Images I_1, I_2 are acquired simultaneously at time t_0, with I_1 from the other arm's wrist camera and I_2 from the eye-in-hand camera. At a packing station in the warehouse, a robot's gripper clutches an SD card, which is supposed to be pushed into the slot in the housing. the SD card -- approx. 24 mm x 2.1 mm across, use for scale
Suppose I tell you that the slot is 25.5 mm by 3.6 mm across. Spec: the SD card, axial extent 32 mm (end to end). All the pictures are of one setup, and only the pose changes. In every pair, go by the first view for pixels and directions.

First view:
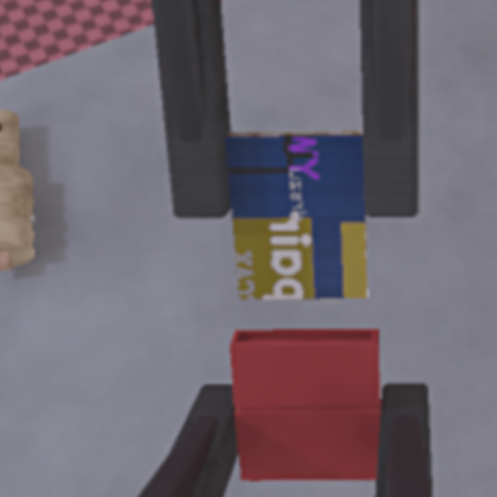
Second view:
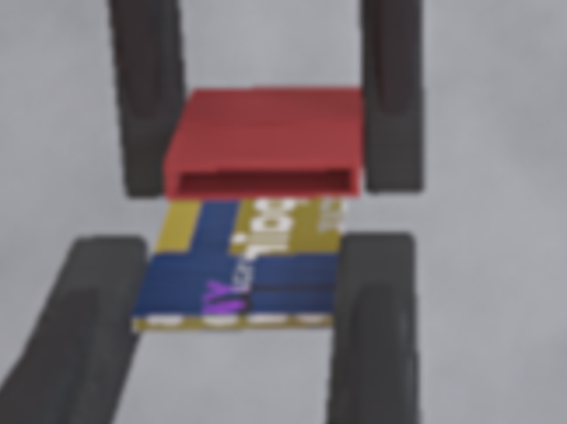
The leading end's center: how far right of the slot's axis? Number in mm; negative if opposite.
0

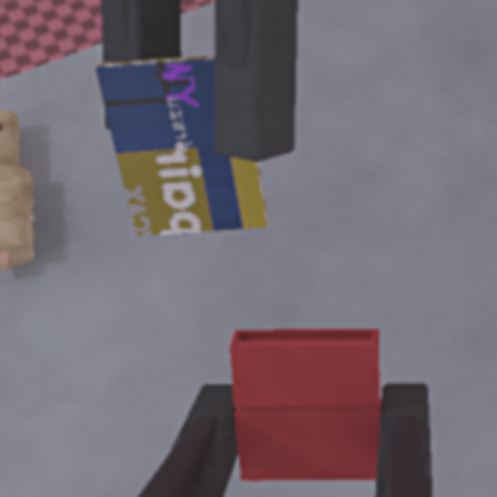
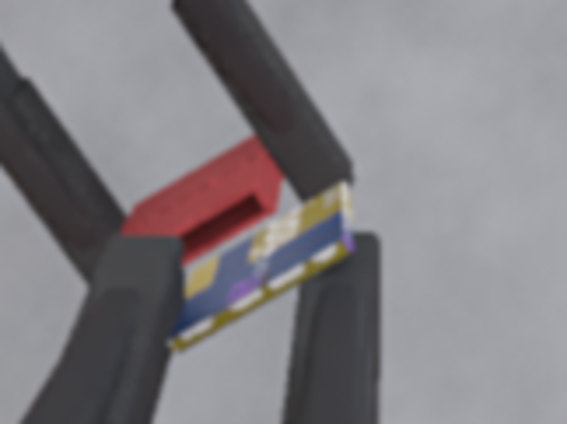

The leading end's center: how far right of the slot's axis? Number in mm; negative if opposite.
-17

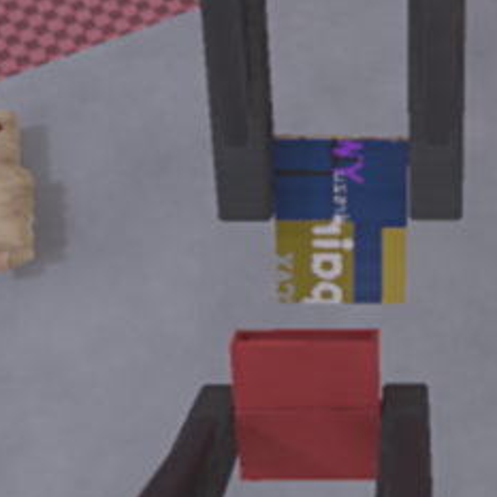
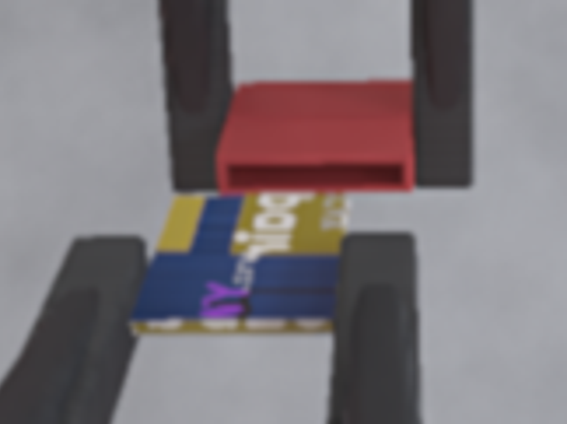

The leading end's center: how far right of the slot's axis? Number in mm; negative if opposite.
7

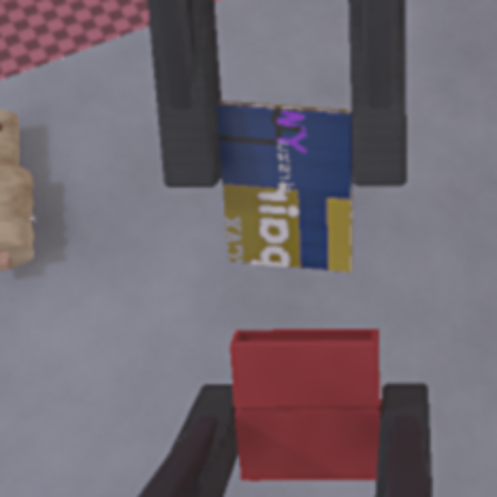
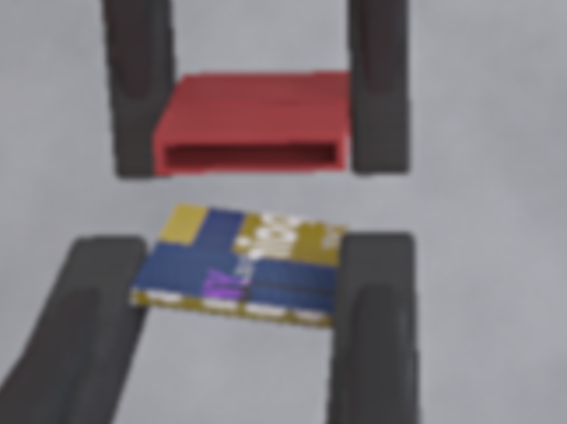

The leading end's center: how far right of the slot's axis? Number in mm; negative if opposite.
-2

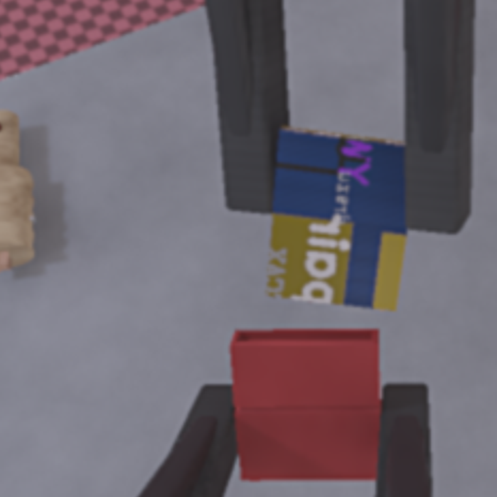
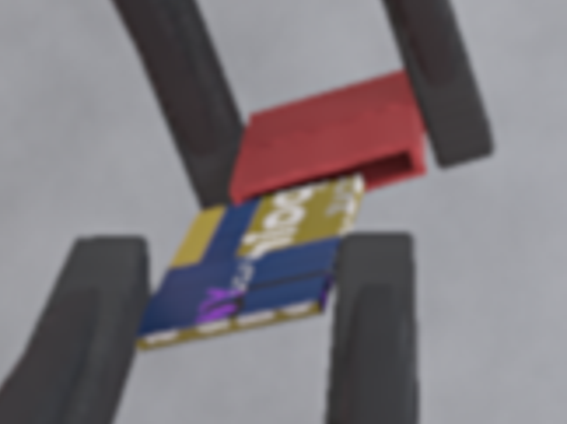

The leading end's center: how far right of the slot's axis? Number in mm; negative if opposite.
5
